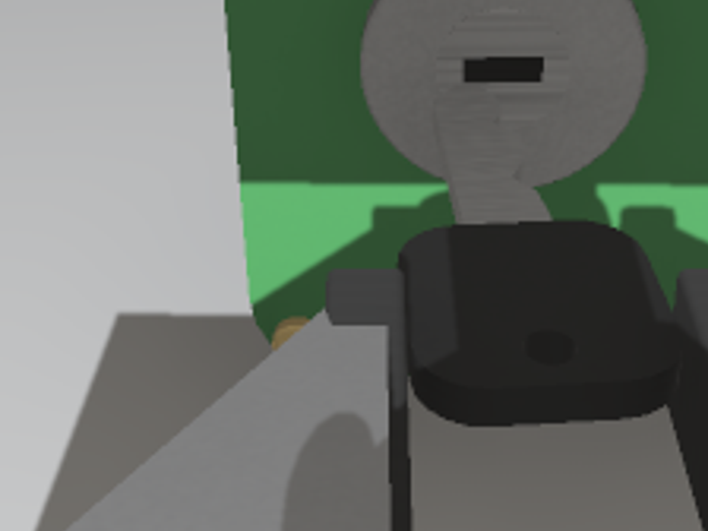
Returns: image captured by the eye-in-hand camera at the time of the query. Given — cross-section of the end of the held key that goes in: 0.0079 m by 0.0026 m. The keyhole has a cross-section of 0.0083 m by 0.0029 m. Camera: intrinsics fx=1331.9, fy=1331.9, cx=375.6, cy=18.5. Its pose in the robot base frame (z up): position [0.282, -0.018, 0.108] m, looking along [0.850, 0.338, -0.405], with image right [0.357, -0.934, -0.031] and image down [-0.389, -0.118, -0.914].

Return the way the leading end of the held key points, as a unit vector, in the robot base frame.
[0.90, 0.43, 0.03]
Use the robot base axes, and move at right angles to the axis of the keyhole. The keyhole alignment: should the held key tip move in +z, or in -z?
+z
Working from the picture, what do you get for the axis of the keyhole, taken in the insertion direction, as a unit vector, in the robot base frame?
[0.95, 0.32, 0.00]
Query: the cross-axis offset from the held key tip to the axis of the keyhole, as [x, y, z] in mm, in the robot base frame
[1.2, -3.5, 2.8]
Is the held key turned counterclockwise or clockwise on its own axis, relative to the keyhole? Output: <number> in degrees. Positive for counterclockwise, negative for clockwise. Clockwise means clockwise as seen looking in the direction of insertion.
-2
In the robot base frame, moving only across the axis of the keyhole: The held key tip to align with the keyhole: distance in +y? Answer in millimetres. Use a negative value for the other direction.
-3.5
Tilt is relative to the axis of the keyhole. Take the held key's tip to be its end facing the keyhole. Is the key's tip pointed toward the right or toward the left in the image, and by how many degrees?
Toward the left, 7°
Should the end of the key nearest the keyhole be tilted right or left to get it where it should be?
right
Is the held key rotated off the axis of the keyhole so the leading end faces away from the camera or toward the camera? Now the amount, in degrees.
2 degrees toward
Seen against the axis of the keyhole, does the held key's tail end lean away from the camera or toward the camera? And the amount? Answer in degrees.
2 degrees away
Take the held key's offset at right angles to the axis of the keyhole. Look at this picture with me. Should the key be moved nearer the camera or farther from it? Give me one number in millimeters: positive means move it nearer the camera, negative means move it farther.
+2.6 mm
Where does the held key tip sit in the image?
(466, 96)
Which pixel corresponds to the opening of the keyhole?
(502, 70)
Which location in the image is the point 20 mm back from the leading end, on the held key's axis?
(498, 201)
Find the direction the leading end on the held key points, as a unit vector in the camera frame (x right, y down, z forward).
[-0.08, -0.43, 0.90]
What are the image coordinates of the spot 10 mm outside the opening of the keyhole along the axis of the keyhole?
(507, 115)
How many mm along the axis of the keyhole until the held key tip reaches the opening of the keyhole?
0.3 mm
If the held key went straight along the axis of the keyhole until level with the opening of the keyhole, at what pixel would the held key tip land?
(466, 94)
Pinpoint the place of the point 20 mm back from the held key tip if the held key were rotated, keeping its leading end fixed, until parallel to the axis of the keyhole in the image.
(470, 197)
